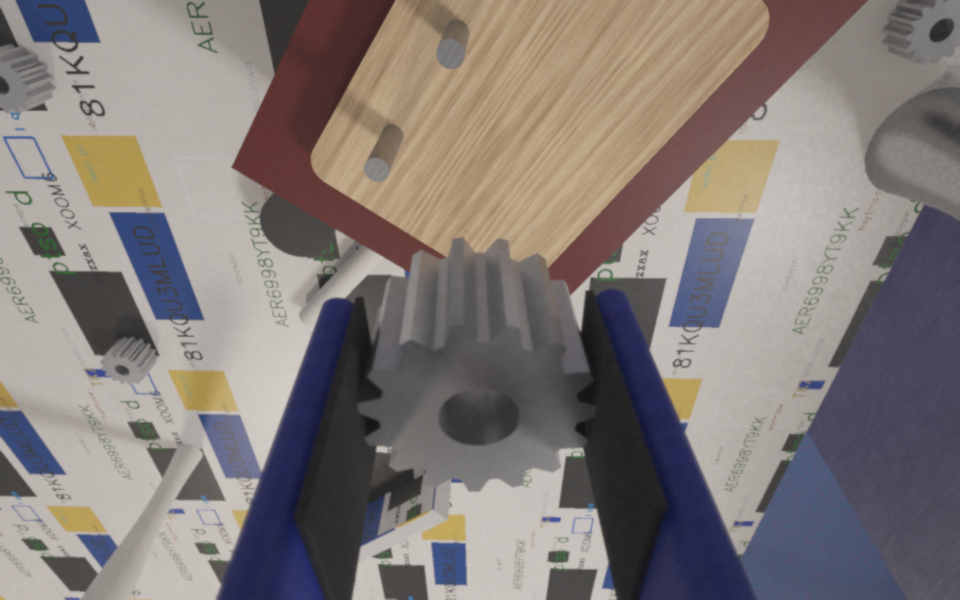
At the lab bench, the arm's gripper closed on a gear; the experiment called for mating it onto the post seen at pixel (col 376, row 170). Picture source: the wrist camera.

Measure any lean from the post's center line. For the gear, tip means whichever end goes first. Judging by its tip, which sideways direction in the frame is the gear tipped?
Left
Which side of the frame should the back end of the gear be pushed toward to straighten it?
Left
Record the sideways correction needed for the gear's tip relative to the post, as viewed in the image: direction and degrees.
Right, 3°
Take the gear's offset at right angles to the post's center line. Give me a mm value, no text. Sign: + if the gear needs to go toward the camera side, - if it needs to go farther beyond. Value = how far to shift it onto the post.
-20.6
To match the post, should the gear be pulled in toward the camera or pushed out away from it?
Pushed out
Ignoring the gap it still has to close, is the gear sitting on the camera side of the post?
Yes
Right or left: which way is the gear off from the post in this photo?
It's off to the right.
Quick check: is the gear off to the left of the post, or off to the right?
It's off to the right.
